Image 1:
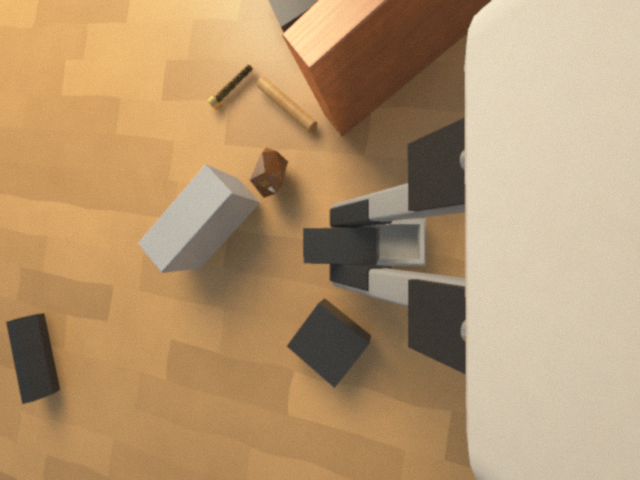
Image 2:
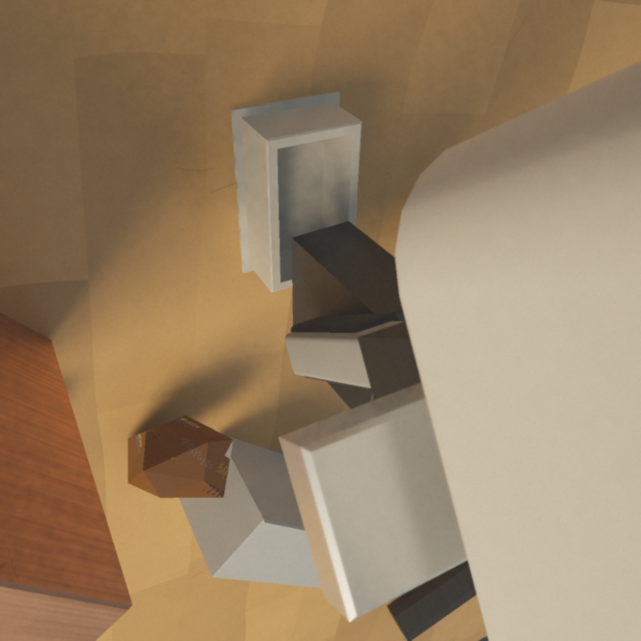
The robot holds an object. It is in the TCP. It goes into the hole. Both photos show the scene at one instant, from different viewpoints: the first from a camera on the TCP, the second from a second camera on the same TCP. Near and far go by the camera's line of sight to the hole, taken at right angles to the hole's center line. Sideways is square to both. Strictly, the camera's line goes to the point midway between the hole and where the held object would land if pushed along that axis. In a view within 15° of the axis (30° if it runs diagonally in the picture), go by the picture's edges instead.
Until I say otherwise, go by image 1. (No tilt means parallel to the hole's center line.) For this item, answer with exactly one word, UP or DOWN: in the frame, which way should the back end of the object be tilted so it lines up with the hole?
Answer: UP
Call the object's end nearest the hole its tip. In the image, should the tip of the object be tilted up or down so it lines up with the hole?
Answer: down
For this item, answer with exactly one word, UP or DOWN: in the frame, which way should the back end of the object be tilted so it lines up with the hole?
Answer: UP
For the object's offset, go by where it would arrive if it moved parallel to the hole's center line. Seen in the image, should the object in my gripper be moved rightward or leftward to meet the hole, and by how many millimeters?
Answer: Rightward, 20 mm
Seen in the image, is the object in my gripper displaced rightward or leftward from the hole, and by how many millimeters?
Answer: Leftward, 20 mm
